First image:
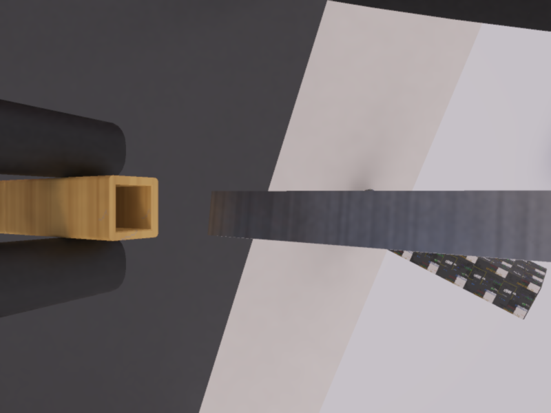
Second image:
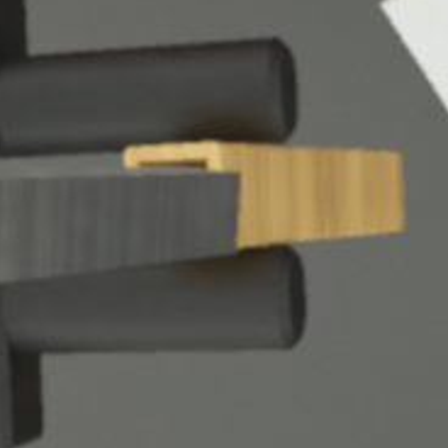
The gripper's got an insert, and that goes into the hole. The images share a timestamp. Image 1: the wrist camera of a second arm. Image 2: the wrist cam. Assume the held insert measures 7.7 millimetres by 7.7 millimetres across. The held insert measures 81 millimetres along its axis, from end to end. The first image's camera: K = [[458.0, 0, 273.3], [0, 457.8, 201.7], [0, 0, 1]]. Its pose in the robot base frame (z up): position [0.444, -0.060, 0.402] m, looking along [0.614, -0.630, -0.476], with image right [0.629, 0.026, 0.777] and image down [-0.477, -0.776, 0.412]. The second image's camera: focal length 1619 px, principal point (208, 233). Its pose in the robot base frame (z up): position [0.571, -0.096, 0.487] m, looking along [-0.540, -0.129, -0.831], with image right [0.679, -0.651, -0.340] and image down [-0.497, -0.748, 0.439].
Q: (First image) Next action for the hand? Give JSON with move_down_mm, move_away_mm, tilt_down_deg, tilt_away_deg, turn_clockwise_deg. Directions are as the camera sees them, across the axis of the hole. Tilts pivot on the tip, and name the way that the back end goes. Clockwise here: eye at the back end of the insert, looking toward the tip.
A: {"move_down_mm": -1.1, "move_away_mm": -9.2, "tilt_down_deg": -1, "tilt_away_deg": 5, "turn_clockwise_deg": -7}
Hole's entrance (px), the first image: (135, 207)
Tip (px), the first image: (223, 215)
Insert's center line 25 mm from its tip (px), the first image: (347, 220)
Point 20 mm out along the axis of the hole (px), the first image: (223, 208)
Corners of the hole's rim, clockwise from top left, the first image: (116, 184), (152, 185), (152, 229), (116, 231)
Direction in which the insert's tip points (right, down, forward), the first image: [-0.80, -0.01, 0.60]
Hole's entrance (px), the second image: (173, 197)
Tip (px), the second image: (204, 209)
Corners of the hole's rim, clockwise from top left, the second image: (137, 161), (207, 157), (210, 234), (140, 237)
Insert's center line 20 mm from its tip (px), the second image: (93, 216)
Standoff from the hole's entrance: 12.9 mm
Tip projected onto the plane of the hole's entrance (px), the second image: (254, 206)
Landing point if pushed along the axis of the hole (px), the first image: (171, 214)
